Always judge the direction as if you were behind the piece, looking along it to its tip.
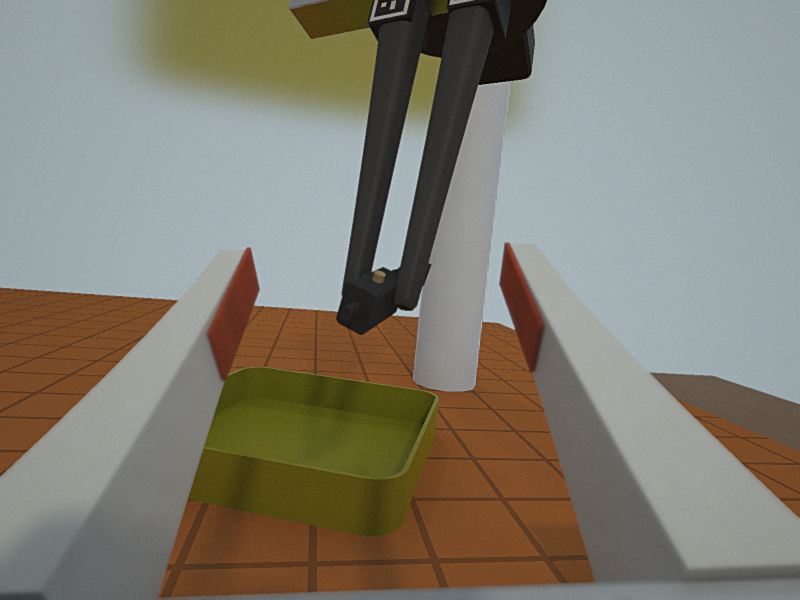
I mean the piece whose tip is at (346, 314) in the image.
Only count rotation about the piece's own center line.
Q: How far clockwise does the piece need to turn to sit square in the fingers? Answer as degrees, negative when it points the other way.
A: 22.7

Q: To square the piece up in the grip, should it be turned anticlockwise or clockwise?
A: Clockwise
